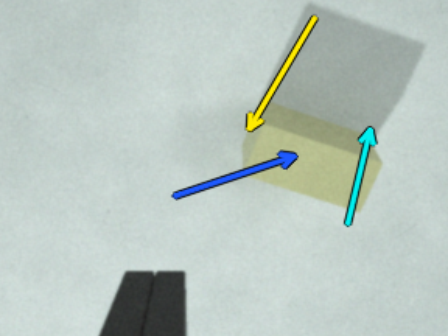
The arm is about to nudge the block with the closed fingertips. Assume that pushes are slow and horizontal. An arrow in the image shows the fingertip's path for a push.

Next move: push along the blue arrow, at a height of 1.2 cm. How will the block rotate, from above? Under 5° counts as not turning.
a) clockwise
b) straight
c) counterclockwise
a
